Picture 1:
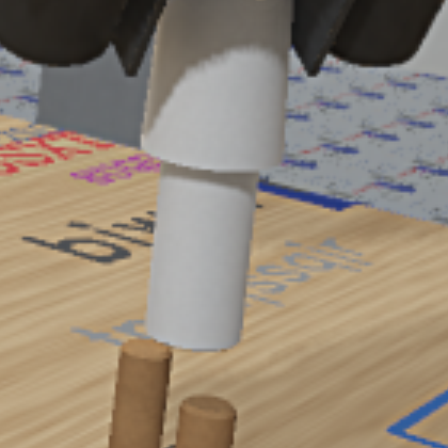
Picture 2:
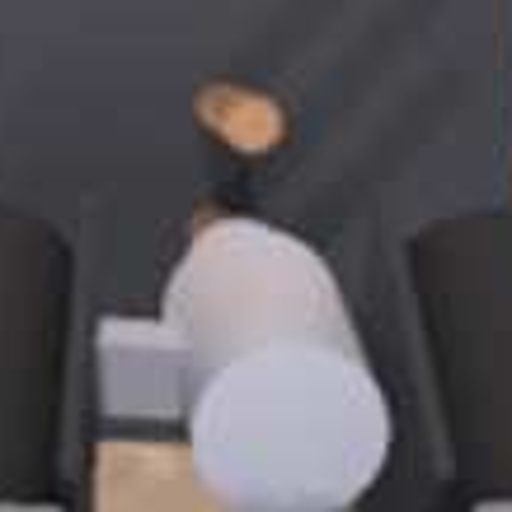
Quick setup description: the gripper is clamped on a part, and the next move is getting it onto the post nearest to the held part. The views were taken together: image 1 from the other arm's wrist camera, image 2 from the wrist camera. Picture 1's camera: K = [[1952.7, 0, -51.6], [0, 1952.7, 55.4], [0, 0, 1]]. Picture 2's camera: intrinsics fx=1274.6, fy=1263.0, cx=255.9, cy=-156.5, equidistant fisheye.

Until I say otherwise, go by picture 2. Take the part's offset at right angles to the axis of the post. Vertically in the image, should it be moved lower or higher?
Lower
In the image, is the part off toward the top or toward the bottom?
Top
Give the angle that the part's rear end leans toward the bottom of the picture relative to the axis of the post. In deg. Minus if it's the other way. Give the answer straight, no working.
1
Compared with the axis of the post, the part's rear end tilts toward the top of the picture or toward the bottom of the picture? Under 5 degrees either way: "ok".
ok
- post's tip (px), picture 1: (209, 403)
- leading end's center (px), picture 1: (192, 335)
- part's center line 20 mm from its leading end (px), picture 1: (211, 153)
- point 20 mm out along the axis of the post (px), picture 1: (233, 220)
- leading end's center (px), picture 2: (238, 268)
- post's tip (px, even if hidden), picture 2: (244, 284)
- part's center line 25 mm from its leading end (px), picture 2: (256, 326)
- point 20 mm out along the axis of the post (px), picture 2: (267, 324)
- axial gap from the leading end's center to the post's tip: 6.5 mm
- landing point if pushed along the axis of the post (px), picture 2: (231, 257)
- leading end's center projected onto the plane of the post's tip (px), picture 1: (185, 393)
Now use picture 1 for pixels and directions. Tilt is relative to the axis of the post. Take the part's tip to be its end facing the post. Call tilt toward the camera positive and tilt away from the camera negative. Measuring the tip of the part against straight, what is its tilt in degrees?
-2°
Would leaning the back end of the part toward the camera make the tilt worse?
Yes
